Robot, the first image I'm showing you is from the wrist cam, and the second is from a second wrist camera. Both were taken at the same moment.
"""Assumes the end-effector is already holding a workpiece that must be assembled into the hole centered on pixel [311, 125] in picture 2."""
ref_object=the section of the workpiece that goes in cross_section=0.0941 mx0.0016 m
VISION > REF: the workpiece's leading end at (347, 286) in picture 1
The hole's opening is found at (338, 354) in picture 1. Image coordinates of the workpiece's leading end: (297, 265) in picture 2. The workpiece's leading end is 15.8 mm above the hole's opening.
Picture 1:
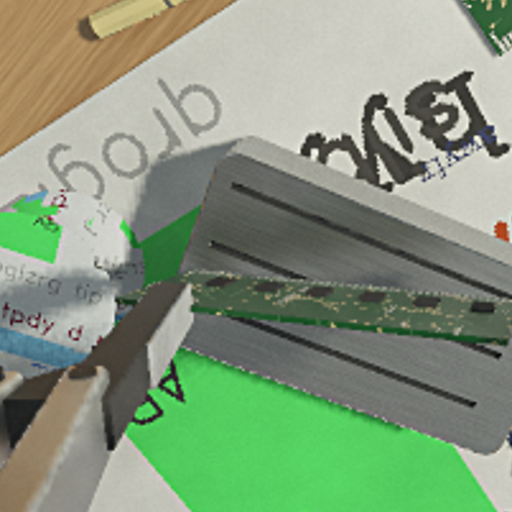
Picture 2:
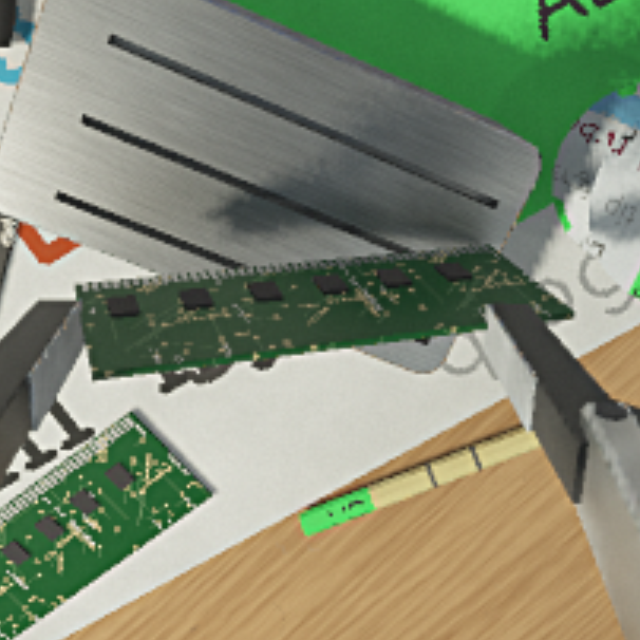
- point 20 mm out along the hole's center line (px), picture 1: (336, 385)
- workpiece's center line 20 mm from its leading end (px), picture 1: (323, 303)
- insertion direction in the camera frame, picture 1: [-0.05, -0.33, 0.94]
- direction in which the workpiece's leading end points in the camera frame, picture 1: [0.24, -0.21, 0.95]
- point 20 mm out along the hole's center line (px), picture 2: (313, 139)
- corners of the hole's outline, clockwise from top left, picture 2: (118, 36), (493, 198), (488, 207), (115, 46)
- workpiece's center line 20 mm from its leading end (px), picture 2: (327, 305)
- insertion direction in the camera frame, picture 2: [-0.05, -0.33, 0.94]
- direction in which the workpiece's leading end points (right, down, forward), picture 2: [-0.33, -0.42, 0.84]
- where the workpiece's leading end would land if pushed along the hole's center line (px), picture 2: (296, 245)
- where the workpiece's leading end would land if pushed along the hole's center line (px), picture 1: (348, 268)

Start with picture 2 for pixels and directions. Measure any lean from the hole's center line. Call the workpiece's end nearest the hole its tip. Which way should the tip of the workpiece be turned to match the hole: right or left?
Right

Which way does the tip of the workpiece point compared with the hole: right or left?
Left

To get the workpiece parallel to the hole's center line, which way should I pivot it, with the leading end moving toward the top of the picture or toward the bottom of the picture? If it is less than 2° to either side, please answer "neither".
down

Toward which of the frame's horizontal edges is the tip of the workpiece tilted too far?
Toward the top edge

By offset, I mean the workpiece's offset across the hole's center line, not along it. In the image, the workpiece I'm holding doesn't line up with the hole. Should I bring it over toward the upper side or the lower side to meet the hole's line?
upper

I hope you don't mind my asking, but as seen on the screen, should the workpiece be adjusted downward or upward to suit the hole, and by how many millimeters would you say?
Upward, 28.0 mm

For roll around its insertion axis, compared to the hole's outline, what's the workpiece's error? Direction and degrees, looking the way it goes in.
Counterclockwise 22.1°
